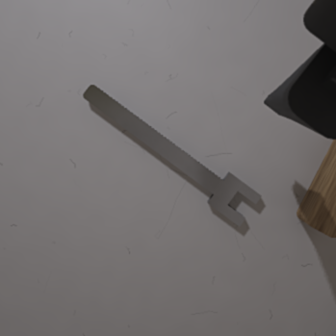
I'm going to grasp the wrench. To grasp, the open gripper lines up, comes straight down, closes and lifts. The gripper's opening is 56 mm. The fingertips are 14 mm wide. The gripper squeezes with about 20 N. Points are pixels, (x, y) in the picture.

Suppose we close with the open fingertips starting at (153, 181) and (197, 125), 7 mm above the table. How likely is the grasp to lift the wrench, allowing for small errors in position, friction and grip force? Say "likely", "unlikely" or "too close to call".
too close to call
